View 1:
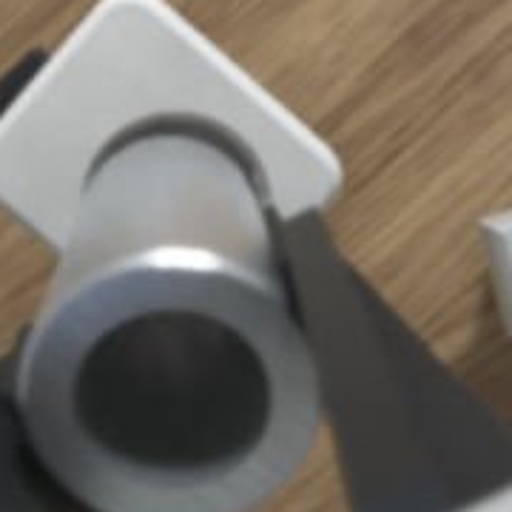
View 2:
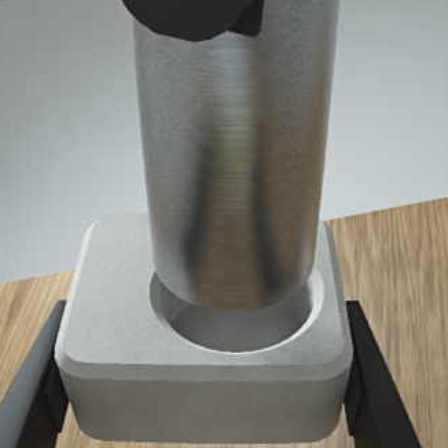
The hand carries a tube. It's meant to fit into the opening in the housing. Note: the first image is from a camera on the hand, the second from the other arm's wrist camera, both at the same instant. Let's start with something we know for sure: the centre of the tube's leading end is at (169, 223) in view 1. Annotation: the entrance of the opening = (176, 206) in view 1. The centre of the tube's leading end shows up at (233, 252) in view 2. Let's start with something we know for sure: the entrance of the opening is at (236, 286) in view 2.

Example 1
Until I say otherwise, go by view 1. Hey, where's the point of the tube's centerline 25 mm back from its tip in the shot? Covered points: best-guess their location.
(169, 257)
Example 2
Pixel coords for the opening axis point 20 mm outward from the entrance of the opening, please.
(176, 229)
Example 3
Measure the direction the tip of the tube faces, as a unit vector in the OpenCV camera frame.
[-0.01, -0.09, 1.00]
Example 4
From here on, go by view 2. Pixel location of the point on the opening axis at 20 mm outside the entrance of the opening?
(236, 215)
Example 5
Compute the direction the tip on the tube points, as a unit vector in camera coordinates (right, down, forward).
[-0.01, 0.76, 0.64]
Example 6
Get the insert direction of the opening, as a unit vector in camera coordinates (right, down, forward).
[0.00, 0.77, 0.64]
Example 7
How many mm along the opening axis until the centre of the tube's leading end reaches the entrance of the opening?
11.3 mm
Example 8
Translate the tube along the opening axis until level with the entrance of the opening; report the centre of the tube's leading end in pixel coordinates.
(234, 291)
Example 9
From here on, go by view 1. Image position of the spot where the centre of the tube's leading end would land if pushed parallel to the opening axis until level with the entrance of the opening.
(169, 210)
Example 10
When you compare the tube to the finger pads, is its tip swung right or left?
left
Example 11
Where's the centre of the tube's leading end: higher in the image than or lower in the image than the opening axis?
lower
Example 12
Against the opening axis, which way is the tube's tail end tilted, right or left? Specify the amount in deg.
0°
